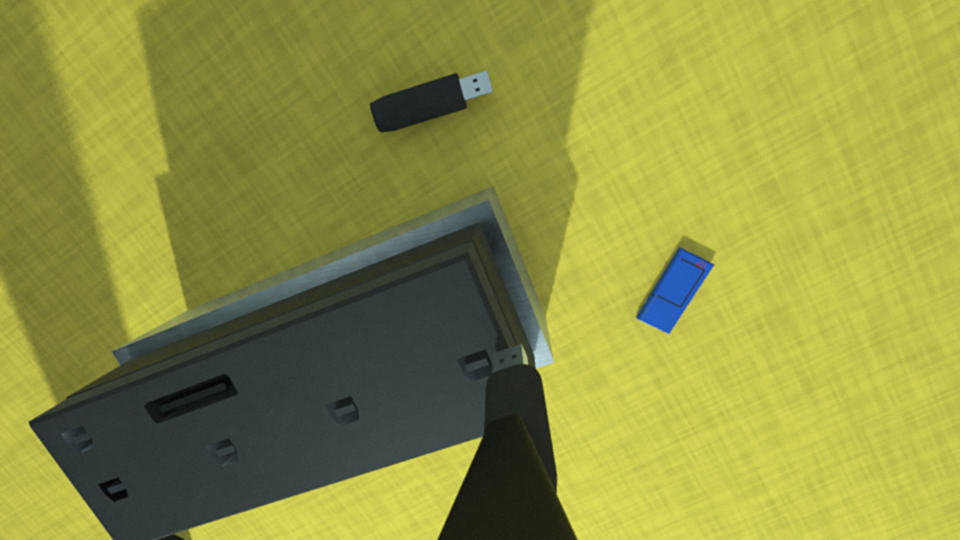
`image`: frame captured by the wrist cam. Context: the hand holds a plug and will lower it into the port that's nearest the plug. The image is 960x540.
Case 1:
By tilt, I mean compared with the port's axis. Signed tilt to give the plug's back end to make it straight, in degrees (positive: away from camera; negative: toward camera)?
-4°

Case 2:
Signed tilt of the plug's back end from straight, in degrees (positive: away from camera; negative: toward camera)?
+4°

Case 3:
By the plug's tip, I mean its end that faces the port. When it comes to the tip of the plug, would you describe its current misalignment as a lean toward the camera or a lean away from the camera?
Toward

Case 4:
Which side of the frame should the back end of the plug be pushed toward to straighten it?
Left

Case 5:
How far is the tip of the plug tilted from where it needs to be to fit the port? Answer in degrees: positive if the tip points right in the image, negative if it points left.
-2°

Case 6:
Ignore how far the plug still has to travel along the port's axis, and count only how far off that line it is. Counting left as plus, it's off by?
-9.7 mm

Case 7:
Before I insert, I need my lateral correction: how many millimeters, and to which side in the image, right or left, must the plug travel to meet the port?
9.7 mm, left

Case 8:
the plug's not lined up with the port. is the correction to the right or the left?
to the left

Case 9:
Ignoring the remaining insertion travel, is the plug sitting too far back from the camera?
No.

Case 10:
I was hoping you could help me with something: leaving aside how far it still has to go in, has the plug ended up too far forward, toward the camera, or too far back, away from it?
forward

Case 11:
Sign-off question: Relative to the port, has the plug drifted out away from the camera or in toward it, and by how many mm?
In toward the camera, 3.5 mm
